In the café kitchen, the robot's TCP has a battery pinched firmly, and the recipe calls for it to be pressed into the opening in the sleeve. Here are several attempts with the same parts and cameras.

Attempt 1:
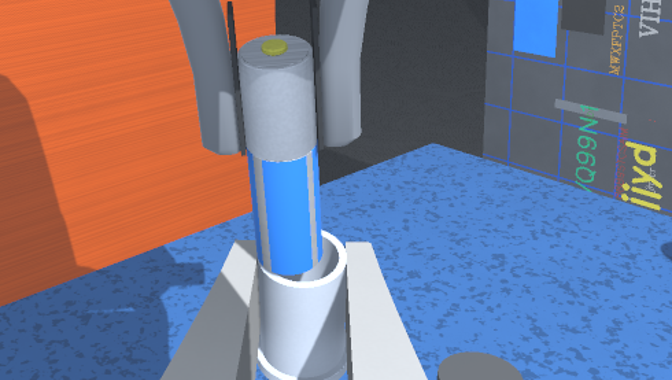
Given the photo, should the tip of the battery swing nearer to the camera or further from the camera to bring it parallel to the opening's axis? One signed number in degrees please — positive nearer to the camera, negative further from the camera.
0
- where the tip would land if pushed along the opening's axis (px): (289, 256)

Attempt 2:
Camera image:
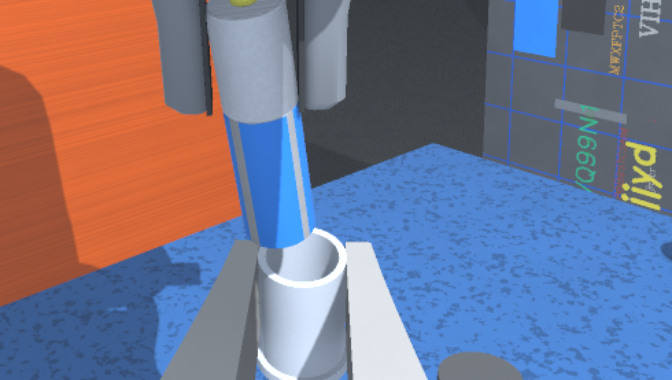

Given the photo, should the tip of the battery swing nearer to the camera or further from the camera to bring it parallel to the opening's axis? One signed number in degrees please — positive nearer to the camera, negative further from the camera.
0
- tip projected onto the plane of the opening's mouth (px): (281, 281)

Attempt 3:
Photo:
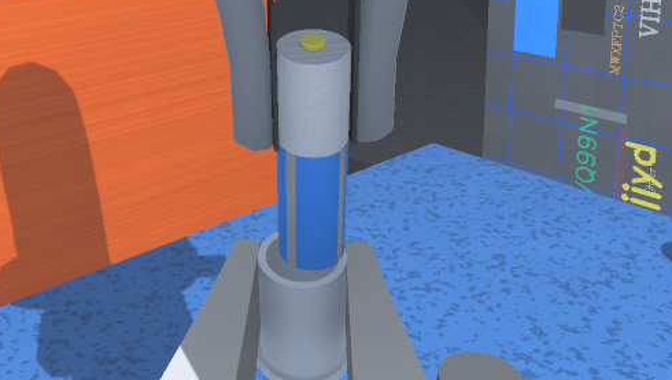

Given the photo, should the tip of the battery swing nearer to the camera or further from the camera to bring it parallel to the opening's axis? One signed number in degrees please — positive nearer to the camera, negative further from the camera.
2
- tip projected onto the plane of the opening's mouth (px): (311, 255)
